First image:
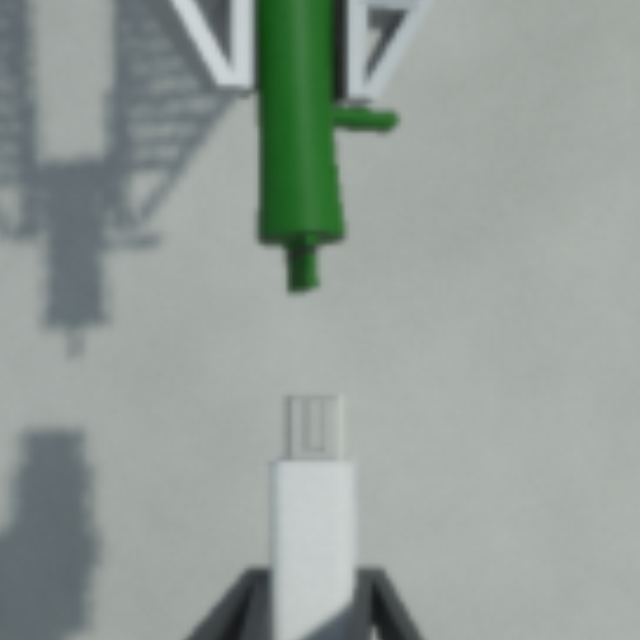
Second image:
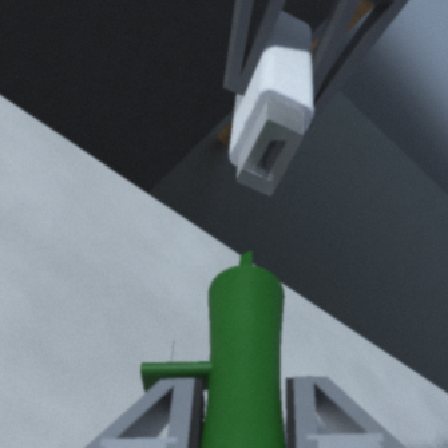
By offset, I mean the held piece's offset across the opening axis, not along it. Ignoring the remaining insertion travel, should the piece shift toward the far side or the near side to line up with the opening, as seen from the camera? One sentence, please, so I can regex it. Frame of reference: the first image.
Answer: It should shift toward the near side.
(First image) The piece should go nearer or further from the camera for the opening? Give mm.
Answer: Nearer, 11 mm.
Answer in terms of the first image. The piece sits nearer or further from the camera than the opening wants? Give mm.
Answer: Further, 11 mm.
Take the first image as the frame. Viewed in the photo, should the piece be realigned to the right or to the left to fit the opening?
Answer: Right
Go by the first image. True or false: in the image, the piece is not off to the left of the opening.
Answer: False
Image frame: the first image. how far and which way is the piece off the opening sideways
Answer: 1 mm left
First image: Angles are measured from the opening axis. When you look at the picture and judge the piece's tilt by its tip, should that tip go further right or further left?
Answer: The tip should go further left.
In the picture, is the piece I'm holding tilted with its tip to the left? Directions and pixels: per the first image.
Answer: No
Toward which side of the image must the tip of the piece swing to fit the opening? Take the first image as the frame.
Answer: Left
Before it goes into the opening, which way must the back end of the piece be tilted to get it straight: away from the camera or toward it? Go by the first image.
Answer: The back end must be tilted 2° toward the camera.
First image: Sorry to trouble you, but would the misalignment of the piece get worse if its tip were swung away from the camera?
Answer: No
